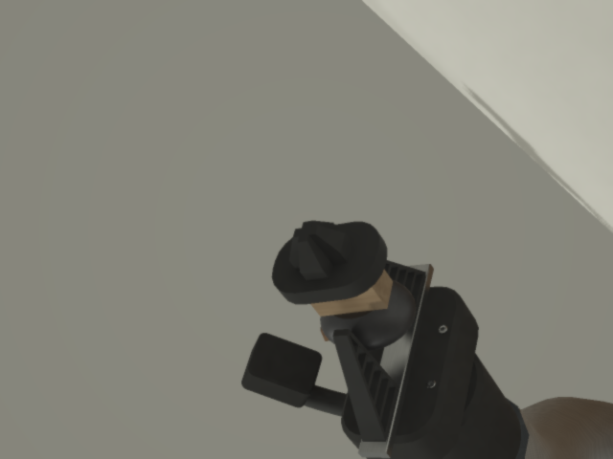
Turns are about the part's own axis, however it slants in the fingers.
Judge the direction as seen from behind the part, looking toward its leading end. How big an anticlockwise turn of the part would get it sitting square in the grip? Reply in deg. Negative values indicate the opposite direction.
2.9
